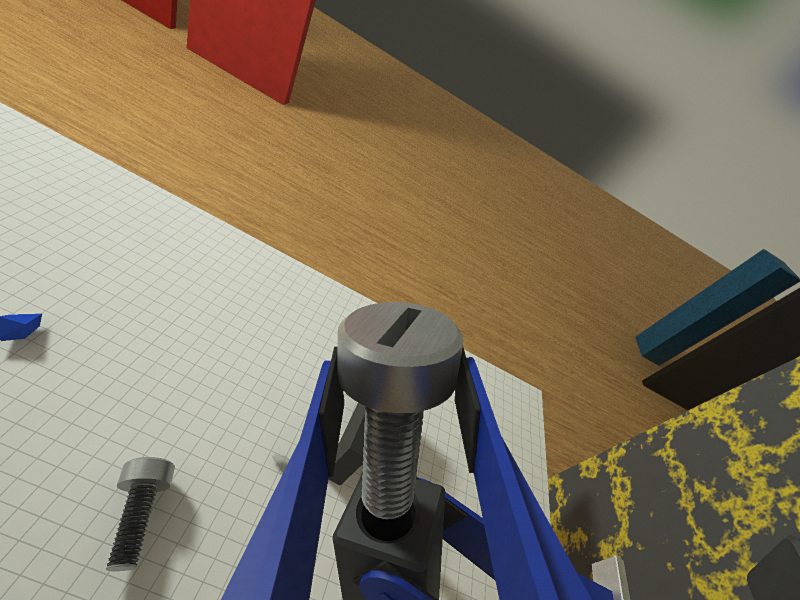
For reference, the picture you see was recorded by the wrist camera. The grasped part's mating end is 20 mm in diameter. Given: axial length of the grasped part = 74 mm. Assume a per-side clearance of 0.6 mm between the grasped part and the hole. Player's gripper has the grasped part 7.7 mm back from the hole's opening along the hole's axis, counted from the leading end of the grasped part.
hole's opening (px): (388, 510)
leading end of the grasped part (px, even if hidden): (387, 496)
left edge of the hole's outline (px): (361, 512)
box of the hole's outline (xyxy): [361, 486, 415, 537]
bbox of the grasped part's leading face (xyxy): [363, 477, 411, 518]
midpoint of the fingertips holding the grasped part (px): (399, 374)
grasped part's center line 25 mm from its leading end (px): (391, 446)
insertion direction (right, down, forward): [0.02, 0.88, 0.47]
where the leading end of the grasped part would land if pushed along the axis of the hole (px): (388, 509)
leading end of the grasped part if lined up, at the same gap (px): (387, 497)
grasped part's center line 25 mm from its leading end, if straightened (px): (385, 450)

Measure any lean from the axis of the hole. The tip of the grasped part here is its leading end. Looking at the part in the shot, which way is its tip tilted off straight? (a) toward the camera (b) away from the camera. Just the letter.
a

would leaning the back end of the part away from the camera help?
no

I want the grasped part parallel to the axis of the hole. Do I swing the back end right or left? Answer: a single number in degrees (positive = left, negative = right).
5
